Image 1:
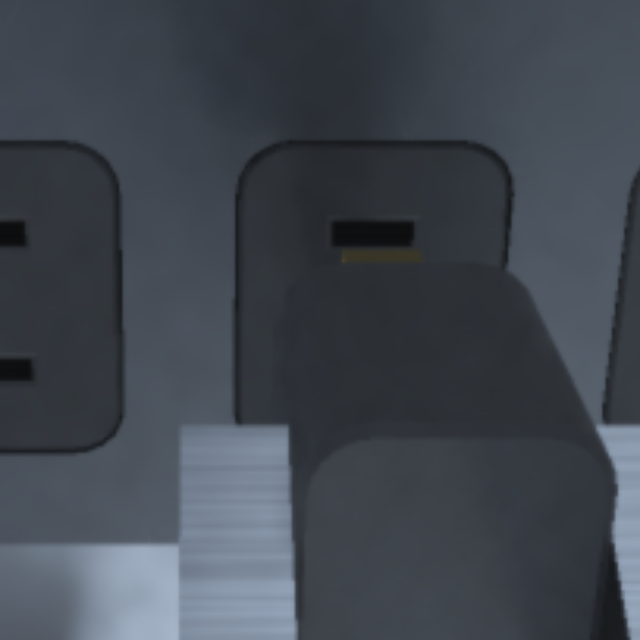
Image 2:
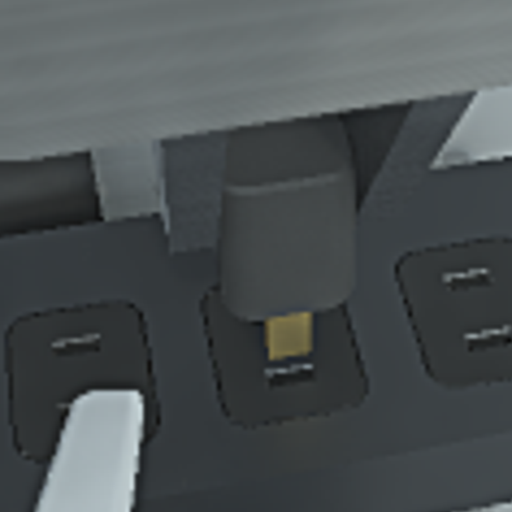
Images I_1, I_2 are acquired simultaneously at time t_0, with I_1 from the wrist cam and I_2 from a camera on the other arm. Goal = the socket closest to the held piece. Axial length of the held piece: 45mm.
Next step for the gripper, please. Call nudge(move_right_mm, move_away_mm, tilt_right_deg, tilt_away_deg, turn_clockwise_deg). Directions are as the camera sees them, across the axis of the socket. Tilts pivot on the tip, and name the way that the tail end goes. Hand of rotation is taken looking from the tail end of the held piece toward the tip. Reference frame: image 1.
nudge(-0.1, 0.2, 0, 0, 0)
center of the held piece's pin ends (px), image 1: [375, 328]
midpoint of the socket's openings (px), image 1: [369, 304]
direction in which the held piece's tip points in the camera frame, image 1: [0.00, -0.47, 0.88]
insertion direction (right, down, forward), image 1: [0.00, -0.47, 0.88]
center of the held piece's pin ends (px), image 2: [281, 321]
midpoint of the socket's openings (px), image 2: [282, 344]
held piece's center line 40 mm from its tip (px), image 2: [273, 145]
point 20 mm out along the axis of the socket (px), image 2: [279, 266]
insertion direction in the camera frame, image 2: [0.01, 0.68, 0.73]
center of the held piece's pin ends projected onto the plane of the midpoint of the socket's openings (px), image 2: [282, 343]
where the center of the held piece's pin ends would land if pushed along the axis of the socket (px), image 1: [369, 302]
